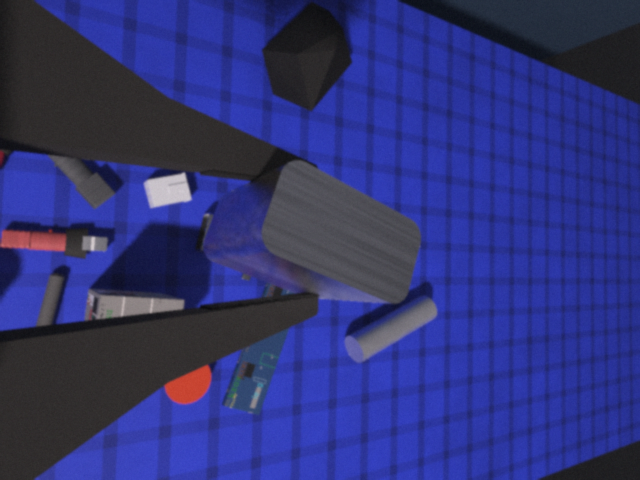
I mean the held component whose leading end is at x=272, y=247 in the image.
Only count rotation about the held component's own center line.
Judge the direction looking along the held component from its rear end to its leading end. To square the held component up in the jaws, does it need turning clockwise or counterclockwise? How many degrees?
22° counterclockwise
